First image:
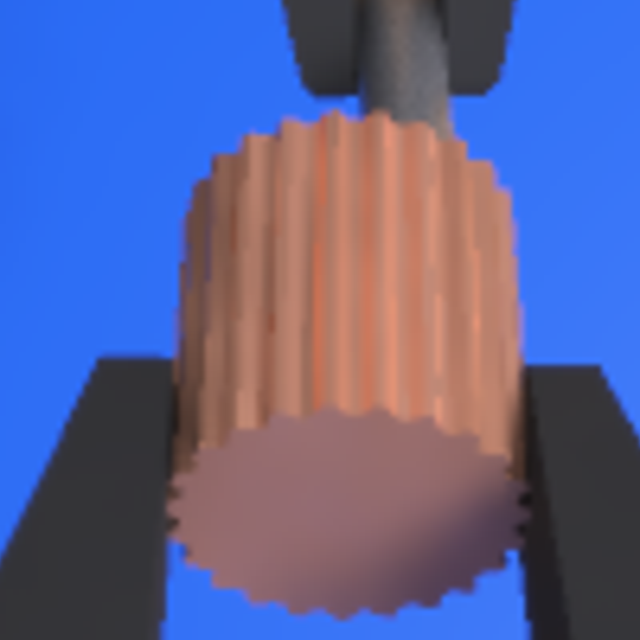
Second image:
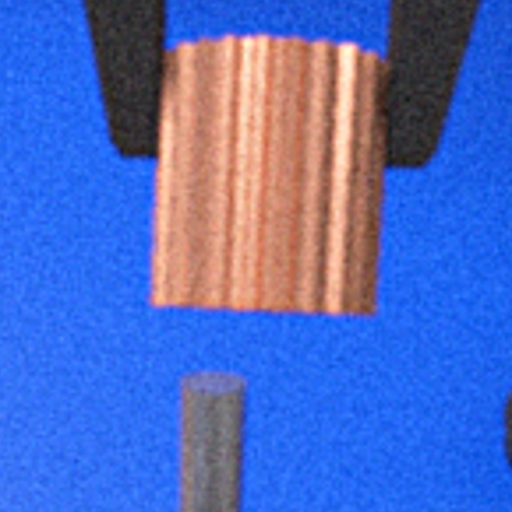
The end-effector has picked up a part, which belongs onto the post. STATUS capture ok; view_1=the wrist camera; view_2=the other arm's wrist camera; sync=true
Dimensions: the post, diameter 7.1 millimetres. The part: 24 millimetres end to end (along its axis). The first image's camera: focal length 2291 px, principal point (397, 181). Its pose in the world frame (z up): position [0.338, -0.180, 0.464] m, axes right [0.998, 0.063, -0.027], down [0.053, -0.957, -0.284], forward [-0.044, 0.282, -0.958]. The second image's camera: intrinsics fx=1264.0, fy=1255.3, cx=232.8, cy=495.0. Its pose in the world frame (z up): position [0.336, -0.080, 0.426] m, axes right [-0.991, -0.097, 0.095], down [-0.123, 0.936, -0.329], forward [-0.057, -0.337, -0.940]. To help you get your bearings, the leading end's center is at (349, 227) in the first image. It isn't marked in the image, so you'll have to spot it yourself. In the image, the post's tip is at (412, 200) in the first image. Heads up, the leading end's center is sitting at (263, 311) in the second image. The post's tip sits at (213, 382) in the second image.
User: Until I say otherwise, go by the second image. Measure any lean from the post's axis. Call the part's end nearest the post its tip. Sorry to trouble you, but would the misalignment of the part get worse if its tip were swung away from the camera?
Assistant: No
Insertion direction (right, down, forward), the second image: [-0.03, 0.91, 0.41]
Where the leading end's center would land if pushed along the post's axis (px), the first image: (347, 164)
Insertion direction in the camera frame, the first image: [-0.04, -0.50, 0.87]
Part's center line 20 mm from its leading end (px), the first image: (348, 467)
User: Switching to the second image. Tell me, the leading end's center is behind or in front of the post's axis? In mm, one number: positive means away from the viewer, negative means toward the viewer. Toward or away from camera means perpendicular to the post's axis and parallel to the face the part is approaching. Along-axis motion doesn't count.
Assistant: -2.9
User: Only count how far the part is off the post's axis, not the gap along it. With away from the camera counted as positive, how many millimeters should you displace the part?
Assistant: 2.9 mm
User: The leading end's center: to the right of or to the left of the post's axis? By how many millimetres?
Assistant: Right, 4.8 mm
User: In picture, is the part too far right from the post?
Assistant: Yes
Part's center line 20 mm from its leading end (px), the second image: (274, 103)
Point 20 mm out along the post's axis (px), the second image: (219, 188)
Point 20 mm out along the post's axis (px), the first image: (425, 358)
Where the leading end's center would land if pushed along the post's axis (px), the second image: (259, 393)
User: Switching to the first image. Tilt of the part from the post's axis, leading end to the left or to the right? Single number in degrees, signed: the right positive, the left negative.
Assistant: 2
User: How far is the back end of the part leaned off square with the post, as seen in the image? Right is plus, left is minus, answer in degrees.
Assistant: -2°
